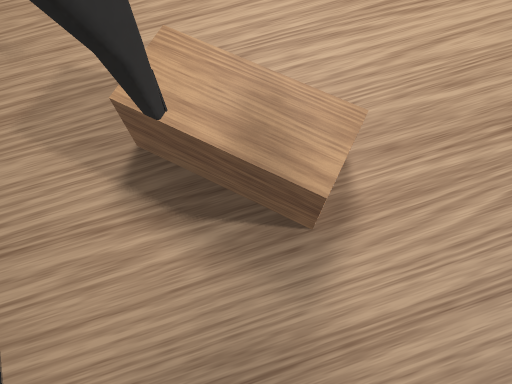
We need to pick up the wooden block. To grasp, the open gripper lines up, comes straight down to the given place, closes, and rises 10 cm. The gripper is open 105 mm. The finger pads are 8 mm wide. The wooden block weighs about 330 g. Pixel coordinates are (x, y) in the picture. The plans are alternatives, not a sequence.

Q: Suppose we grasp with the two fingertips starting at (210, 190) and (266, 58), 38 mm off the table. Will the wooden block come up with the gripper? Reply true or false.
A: true

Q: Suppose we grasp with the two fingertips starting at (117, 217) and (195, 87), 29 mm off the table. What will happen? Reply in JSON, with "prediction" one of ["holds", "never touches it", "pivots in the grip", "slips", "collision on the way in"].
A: {"prediction": "collision on the way in"}

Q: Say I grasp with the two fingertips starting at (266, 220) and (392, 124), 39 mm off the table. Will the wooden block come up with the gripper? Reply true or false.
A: false

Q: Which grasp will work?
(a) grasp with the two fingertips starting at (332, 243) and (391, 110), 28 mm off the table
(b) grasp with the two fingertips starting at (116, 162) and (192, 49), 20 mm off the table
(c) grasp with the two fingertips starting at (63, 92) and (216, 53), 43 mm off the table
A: (b)

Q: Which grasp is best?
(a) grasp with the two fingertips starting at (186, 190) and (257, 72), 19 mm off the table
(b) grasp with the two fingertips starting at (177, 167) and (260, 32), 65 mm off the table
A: (a)

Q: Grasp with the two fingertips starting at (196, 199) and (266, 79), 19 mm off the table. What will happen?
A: It's held firmly, and lifts cleanly.

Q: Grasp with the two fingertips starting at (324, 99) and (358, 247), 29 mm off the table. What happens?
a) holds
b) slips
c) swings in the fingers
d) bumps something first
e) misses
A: b
